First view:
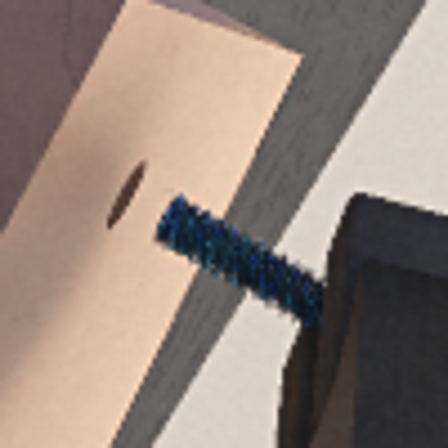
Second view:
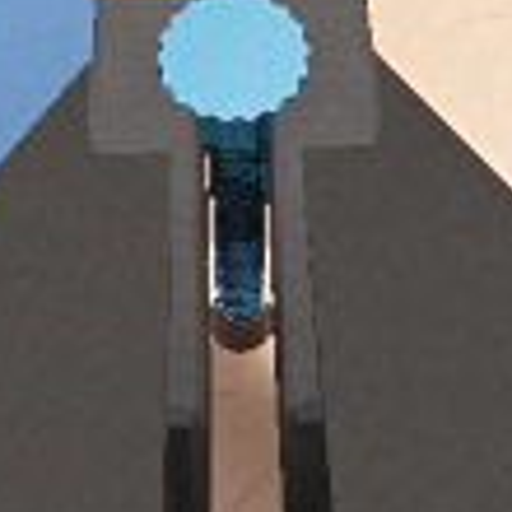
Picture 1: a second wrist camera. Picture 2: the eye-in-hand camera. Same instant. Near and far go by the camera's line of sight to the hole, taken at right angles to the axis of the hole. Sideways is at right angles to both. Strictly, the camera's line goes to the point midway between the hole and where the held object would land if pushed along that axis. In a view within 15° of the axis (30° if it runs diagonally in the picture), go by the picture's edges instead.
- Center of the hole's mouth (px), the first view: [126, 194]
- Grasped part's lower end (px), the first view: [165, 217]
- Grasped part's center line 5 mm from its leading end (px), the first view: [242, 261]
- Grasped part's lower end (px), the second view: [241, 300]
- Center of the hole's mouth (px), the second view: [240, 319]
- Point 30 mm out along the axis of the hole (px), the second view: [236, 50]
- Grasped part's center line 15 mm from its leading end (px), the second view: [237, 177]
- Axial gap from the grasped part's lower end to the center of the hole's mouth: 2.6 mm
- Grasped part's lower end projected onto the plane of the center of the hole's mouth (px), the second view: [241, 319]
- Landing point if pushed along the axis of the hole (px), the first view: [126, 195]
